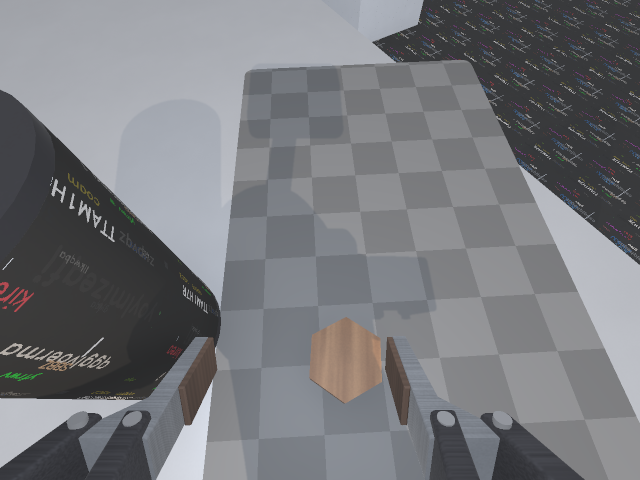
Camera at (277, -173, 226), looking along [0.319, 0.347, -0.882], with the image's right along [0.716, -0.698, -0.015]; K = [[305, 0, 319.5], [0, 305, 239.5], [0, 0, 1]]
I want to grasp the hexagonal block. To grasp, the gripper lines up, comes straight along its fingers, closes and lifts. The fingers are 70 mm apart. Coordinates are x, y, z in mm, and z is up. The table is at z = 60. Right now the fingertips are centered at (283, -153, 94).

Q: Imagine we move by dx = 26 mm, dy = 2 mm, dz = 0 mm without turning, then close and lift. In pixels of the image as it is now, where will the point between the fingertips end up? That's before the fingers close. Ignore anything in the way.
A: (341, 306)

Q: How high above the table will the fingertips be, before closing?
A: 34 mm

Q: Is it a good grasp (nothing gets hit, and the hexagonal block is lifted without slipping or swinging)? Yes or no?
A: No

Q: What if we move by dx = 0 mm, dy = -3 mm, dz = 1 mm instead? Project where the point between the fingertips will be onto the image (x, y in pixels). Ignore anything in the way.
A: (304, 357)

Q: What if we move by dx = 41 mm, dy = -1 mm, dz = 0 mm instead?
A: (369, 288)

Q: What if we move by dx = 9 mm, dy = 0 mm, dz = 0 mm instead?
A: (315, 337)

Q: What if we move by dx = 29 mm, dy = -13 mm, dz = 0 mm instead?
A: (369, 326)

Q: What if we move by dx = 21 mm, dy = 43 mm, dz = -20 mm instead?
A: (277, 268)

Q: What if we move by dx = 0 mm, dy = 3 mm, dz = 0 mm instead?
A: (296, 348)

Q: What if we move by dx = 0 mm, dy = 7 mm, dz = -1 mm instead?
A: (289, 341)
